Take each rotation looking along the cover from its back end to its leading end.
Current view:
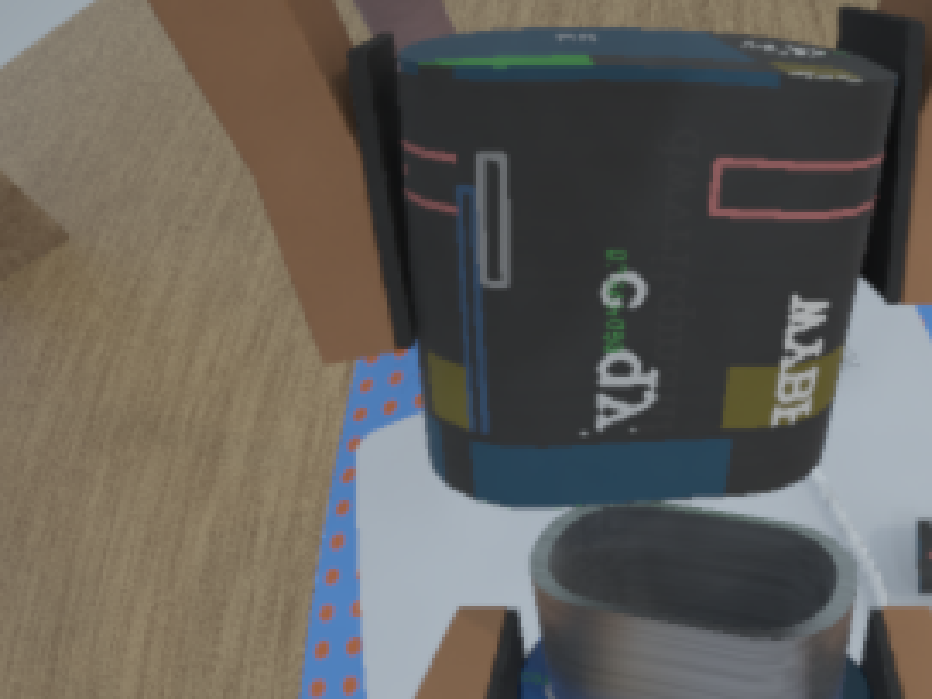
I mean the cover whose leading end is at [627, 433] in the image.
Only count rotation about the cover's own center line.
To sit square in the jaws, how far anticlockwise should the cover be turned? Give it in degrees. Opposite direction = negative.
-1
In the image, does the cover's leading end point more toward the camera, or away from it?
away
